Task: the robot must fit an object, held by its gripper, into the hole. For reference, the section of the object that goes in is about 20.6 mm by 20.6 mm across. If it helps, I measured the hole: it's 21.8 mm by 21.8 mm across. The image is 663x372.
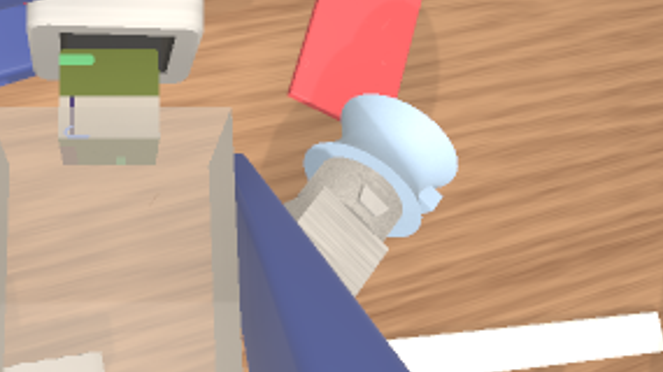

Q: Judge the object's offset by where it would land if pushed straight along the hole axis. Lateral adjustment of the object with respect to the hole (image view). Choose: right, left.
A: Right
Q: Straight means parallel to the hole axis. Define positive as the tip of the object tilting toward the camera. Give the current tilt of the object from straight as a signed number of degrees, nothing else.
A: -2
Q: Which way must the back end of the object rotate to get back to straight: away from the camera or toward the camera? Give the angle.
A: Away from the camera, 2°
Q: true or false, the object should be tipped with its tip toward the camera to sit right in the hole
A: true
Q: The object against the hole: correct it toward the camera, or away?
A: toward the camera
